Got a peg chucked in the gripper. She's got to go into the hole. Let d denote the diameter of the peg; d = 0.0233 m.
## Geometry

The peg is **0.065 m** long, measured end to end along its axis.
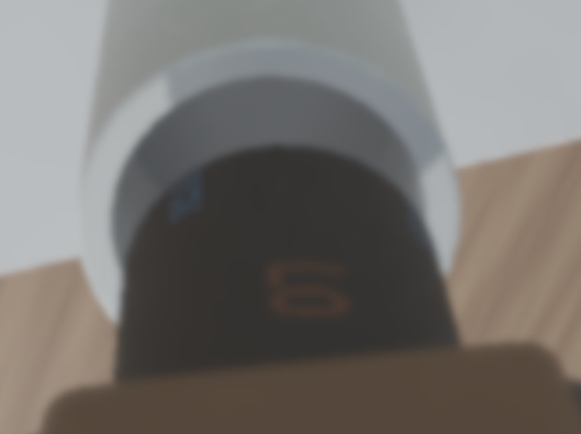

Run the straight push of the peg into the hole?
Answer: Yes. It's lined up and straight, so push it straight in.
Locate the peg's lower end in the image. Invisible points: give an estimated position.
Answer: [280, 278]
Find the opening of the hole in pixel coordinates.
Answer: [269, 223]
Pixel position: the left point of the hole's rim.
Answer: [111, 237]
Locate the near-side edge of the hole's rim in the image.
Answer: [256, 76]
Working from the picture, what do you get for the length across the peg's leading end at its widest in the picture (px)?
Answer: 262
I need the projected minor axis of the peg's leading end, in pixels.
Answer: 231
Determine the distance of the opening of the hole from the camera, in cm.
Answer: 13.8 cm
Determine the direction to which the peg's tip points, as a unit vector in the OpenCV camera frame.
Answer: [-0.05, -0.35, 0.93]
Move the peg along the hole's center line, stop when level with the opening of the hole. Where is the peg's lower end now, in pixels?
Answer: [275, 222]
